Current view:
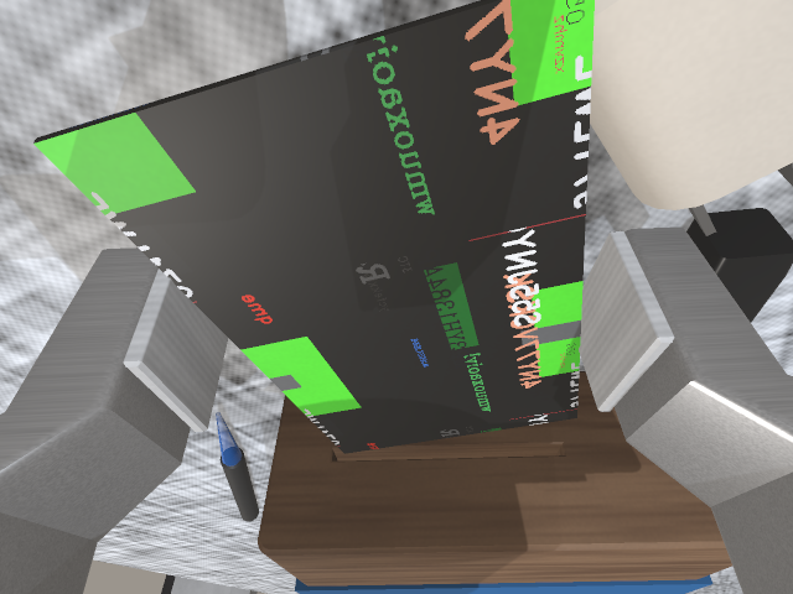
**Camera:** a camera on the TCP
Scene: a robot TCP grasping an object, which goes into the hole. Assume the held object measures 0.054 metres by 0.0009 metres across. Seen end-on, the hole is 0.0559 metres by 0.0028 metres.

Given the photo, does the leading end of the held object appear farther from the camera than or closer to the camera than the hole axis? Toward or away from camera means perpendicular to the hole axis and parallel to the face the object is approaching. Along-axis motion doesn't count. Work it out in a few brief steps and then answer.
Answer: Tip at (455, 435), hole at (447, 452)
Gap along the axis ≈ 7.9 mm
Pushed straight in, it lands at (454, 448)
Its miss has a component of 4.3 px farther from the camera
Scale that way ≈ 4.08 px/mm
Offset = 4.3 / 4.08 = 1.1 mm
=> farther
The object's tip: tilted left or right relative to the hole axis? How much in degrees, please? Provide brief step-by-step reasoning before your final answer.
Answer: Tip at (455, 435)
50 mm back along its center line: (395, 303)
If it were straight, that would be at (467, 295)
The difference has a component of 71.4 px left
At about 6.79 px/mm, that's 71.4 / 6.79 = 10.5 mm
Its rear end leans asin(10.5 / 50) = 12° that way, so its tip points right
=> right, 12 deg
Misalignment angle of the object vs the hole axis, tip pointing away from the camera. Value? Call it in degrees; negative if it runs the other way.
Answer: 2
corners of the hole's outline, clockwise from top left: (332, 449), (562, 443), (565, 454), (331, 460)
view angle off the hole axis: 21 deg
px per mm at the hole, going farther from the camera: 4.1
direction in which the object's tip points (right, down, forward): [0.26, 0.63, 0.73]
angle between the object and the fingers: 94 deg
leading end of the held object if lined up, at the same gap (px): (447, 438)
